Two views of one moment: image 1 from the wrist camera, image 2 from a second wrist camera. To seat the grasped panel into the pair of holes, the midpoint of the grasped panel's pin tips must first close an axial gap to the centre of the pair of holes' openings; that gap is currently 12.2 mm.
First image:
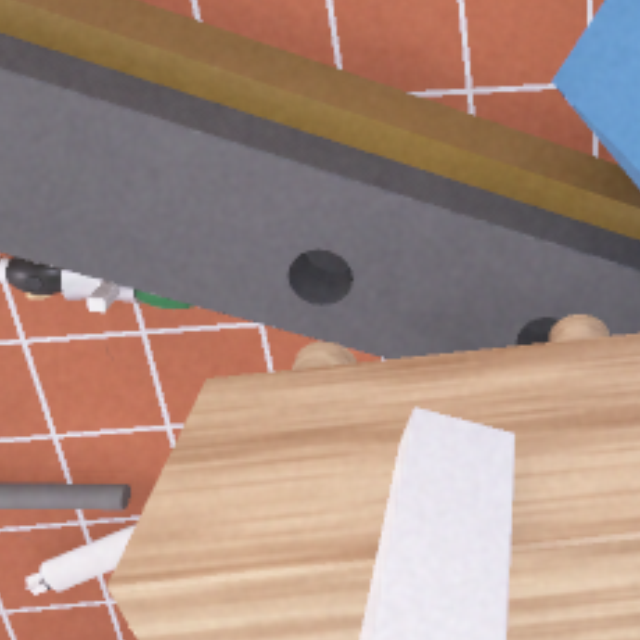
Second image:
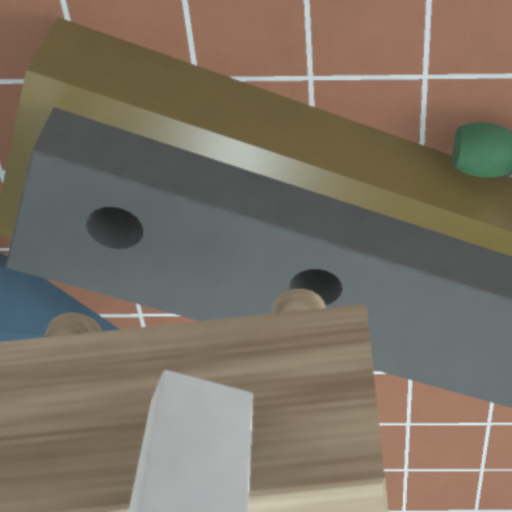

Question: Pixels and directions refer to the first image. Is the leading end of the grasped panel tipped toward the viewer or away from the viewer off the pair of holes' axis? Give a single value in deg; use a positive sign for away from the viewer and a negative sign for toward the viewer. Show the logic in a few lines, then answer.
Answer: If it were straight, the grasped panel would be seen about 32° from end-on
It's seen about 40° from end-on
Its rear end leans 40 - 32 = 8° away from the viewer, so its leading end points toward the viewer
So: -8

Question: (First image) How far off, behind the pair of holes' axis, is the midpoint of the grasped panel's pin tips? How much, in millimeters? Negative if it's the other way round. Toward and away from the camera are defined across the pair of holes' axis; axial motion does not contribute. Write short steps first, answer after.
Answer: The first image: leading end at (453, 349), pair of holes at (436, 311)
The second image: leading end at (187, 319), pair of holes at (218, 259)
Let g be the gap along the axis, d the offset away from the first image's camera, and s the offset to the right in the first image
s ≈ 3.0 mm
In the first image it looks 4.7 mm out along the axis: 0.5 g + 0.87 d - 0.02 s = 4.7
In the second image it looks 9.7 mm out along the axis: 0.7 g - 0.72 d + 0.02 s = 9.7
Solving: g = 12.2 mm, d = -1.5 mm
So: -1.5

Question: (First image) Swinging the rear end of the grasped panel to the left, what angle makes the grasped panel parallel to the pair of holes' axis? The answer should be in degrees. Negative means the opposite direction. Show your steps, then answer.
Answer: Leading end at (453, 349)
10 mm back along its center line: (445, 400)
If it were straight, that would be at (448, 392)
The difference has a component of 2.1 px to the left
At about 8.12 px/mm, that's 2.1 / 8.12 = 0.3 mm
Its rear end leans asin(0.3 / 10) = 2° that way, so its leading end points to the right
So: -2

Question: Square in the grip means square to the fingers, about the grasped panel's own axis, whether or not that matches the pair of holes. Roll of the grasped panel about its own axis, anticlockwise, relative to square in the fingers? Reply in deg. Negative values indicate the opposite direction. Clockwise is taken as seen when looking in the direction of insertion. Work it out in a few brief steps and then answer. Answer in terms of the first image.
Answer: Across its leading end, its midline runs from (298, 365) to (608, 332)
Square in the fingers, that would run from (297, 305) to (598, 389)
So it's rolled about 28° anticlockwise
So: 28

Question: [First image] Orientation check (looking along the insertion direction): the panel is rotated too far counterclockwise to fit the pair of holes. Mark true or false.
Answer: True
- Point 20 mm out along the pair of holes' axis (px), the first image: (424, 390)
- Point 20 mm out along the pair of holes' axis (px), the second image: (200, 355)
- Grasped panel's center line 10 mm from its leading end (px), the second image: (179, 365)
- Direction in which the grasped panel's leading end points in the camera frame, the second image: [-0.04, -0.52, 0.85]
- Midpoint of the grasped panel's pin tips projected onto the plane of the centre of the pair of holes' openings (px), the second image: (198, 263)
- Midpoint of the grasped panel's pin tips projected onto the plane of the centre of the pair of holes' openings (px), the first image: (458, 304)
